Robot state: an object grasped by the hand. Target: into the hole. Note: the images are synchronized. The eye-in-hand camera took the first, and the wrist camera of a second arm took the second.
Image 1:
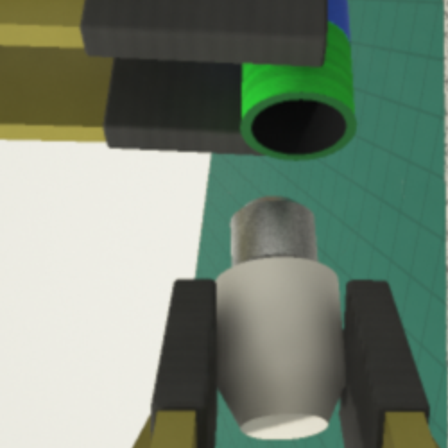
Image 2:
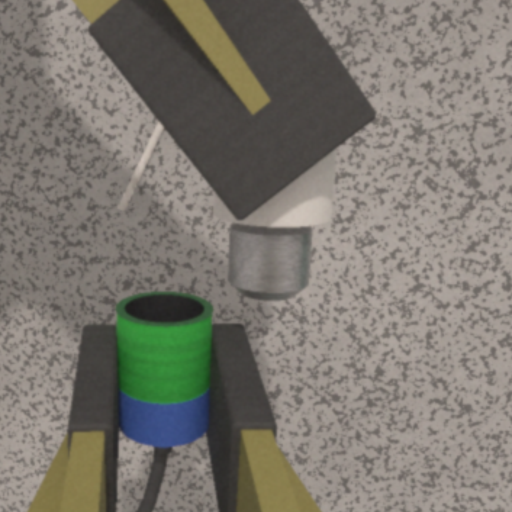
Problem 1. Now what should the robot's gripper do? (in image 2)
Tilt the object's tail end 2.5° toward the camera, pivoting on its leading end. Move the object 18.4 mm left and 1.5 mm away from the camera. Then push it straight in.
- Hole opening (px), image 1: (298, 128)
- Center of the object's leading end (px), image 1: (271, 211)
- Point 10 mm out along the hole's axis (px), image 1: (300, 182)
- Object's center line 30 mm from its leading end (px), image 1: (281, 378)
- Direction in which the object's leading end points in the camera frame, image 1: [-0.05, -0.88, 0.47]
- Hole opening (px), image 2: (164, 308)
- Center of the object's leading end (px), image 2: (267, 292)
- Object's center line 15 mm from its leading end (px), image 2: (272, 209)
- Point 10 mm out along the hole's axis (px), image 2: (164, 255)
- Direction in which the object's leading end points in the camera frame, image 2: [-0.01, 0.96, 0.29]
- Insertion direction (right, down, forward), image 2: [0.00, 0.94, 0.33]
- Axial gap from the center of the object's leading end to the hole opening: 4.2 mm
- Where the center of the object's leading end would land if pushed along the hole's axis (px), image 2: (266, 314)
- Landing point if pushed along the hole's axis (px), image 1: (271, 189)
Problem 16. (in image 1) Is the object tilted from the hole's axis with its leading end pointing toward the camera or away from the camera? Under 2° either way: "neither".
neither
